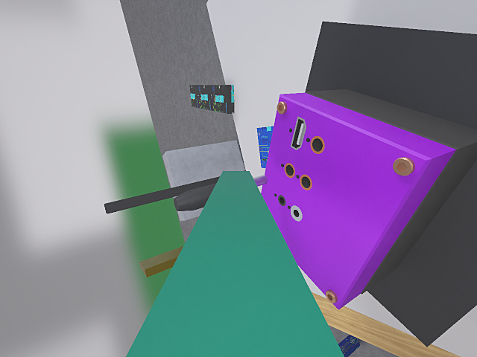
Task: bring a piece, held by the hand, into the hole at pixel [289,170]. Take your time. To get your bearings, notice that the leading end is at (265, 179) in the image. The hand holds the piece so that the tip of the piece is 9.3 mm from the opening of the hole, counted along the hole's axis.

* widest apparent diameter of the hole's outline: 11 px
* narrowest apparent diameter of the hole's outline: 7 px
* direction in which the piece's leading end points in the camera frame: [0.84, -0.22, 0.49]
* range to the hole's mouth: 13.5 cm
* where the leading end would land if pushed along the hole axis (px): (278, 175)
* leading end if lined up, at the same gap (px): (276, 173)
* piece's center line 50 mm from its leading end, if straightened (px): (181, 202)
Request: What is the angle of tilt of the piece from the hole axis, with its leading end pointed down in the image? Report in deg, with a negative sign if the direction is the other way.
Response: -1
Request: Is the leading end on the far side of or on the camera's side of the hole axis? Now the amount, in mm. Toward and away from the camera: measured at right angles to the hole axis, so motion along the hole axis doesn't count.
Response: far side, 11.0 mm
